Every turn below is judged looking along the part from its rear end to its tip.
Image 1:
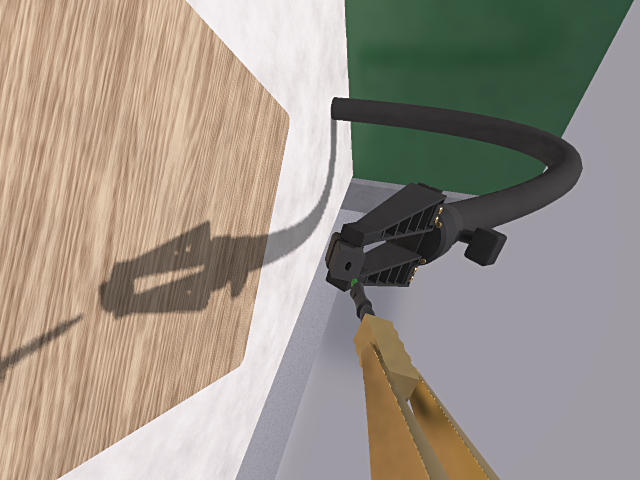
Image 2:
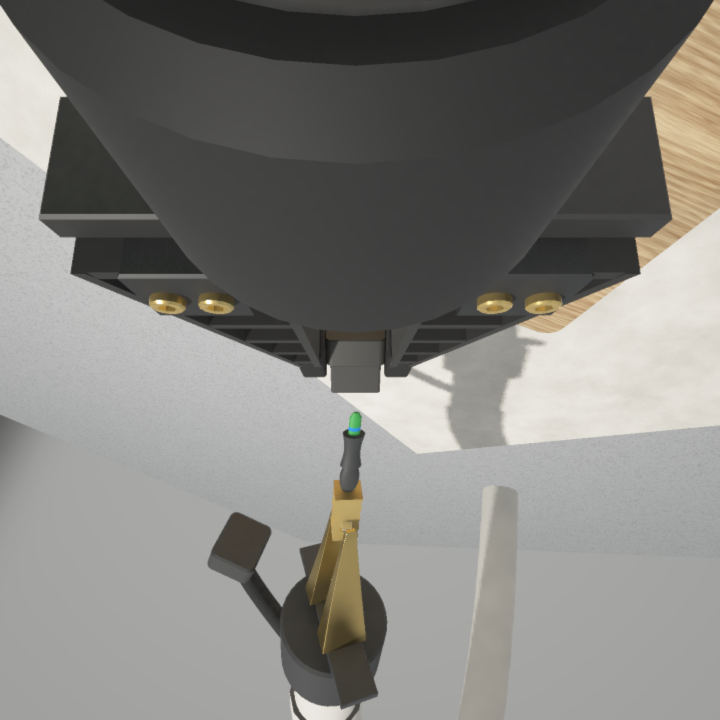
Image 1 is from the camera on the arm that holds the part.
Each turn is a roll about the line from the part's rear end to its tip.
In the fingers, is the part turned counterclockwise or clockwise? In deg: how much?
Counterclockwise, 13°
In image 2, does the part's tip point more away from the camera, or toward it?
Toward
